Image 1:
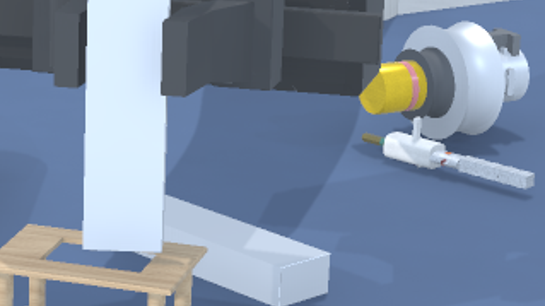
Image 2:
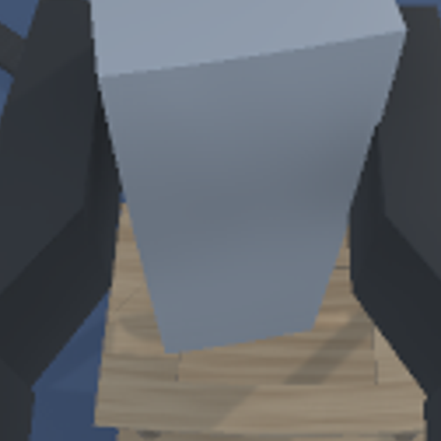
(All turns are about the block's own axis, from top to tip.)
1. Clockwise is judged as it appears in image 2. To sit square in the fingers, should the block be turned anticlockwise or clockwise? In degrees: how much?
clockwise, 12°
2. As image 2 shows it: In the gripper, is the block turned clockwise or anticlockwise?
anticlockwise
